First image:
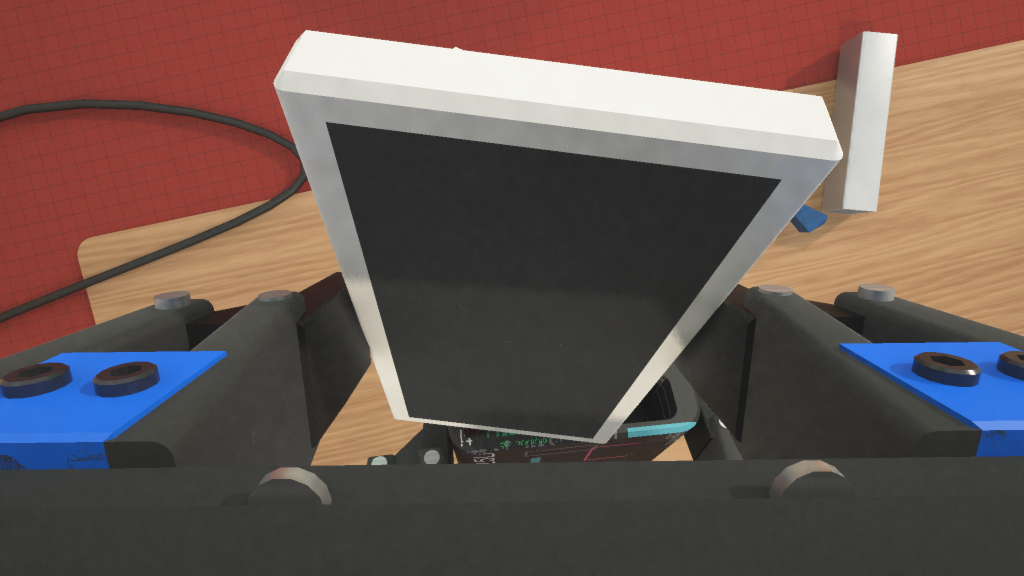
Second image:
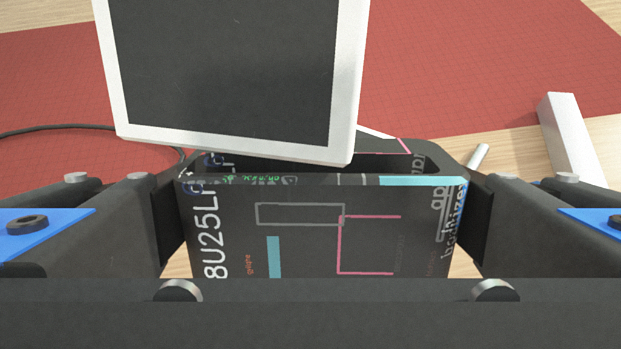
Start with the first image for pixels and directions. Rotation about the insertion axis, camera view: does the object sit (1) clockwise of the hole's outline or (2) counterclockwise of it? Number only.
1

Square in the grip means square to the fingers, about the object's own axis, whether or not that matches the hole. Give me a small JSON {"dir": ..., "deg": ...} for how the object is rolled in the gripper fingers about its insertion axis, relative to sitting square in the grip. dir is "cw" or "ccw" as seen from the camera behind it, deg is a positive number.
{"dir": "cw", "deg": 6.2}

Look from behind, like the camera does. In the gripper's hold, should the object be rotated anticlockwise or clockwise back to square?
It should be rotated anticlockwise by 6.2 degrees.

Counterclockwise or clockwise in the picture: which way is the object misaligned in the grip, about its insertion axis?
clockwise

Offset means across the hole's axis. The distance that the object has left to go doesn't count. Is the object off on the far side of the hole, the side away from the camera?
No

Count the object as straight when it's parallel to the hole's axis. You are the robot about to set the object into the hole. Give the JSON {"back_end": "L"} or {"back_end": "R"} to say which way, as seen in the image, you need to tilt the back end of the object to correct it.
{"back_end": "L"}

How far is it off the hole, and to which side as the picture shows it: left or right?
18.8 mm to the left

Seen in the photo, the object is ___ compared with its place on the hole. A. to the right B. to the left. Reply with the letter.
B

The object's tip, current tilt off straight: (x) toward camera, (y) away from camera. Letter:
x

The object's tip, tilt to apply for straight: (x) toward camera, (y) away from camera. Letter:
y

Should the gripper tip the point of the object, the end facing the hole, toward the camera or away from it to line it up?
Away from it
